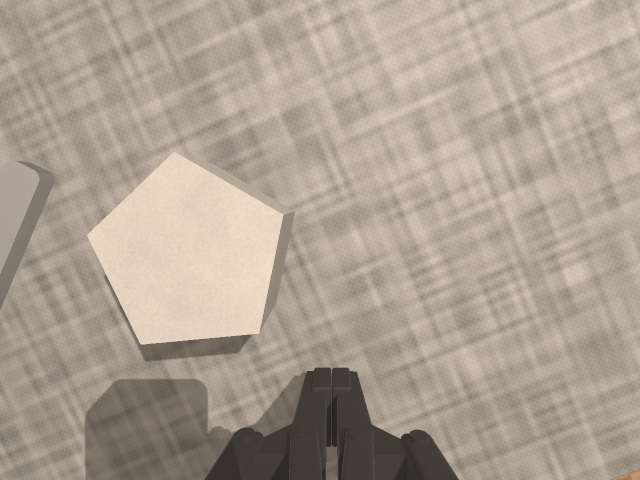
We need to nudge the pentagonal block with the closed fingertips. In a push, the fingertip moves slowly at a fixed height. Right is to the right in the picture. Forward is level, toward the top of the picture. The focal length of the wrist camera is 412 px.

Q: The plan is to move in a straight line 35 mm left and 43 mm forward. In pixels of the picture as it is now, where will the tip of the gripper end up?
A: (234, 275)

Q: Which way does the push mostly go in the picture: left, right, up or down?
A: up

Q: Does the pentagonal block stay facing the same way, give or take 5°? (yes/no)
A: yes
